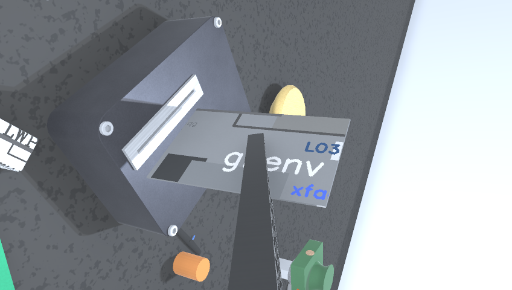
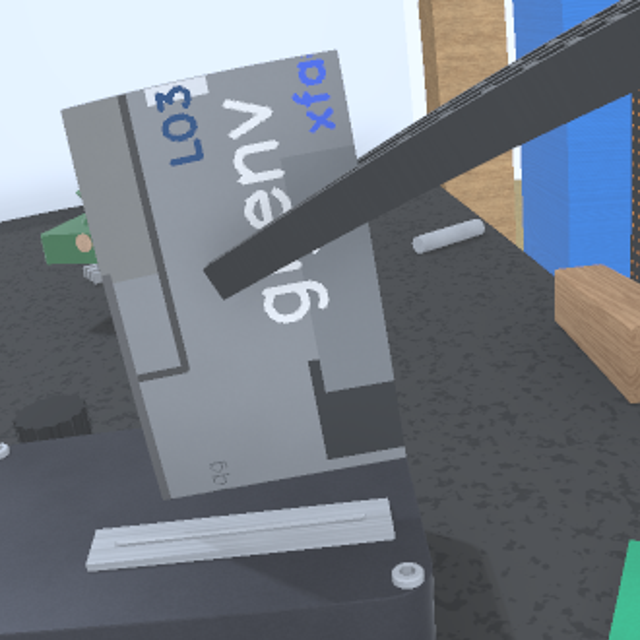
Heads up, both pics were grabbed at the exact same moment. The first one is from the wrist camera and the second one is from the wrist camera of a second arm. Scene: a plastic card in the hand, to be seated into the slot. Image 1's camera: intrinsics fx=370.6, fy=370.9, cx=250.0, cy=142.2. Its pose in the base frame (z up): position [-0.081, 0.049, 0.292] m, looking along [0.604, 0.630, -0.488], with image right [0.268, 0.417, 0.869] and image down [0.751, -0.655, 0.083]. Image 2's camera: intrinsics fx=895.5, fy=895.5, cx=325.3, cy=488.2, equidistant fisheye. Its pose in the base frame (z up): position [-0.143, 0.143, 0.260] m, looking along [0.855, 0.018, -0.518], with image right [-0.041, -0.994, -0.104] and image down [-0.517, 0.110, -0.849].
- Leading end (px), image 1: [174, 140]
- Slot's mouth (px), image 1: [168, 118]
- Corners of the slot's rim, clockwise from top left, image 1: [193, 90], [194, 92], [140, 151], [139, 149]
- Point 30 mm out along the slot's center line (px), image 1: [214, 121]
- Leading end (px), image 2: [283, 478]
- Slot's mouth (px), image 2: [238, 531]
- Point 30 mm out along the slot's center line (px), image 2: [215, 408]
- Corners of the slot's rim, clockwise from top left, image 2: [121, 541], [358, 516], [358, 519], [120, 545]
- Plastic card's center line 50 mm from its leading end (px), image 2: [233, 254]
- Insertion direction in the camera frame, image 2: [0.10, 0.85, 0.52]
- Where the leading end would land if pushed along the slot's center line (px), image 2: [288, 512]
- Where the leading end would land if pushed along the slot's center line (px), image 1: [161, 138]

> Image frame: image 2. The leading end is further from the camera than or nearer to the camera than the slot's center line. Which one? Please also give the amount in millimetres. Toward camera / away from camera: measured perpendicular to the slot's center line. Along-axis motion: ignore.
Further, 4.0 mm

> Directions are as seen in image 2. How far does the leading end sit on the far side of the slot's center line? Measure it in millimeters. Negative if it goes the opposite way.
4.0

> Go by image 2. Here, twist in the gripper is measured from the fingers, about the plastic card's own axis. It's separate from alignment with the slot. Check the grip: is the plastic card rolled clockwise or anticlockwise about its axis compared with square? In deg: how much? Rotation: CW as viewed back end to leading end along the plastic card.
Anticlockwise, 8 degrees

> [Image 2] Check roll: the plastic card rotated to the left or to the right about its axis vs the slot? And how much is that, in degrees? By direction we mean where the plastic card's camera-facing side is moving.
0 degrees

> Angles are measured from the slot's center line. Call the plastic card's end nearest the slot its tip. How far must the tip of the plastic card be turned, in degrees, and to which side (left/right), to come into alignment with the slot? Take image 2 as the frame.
4 degrees, left

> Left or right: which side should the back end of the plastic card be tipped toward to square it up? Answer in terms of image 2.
Right

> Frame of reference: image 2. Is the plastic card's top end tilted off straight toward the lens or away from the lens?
Away from the lens, 5 degrees.

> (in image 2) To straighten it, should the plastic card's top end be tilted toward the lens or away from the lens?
Toward the lens, 5 degrees.

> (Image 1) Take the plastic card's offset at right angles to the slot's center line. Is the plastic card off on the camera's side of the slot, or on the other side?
the camera's side

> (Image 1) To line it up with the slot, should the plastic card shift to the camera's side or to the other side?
the other side
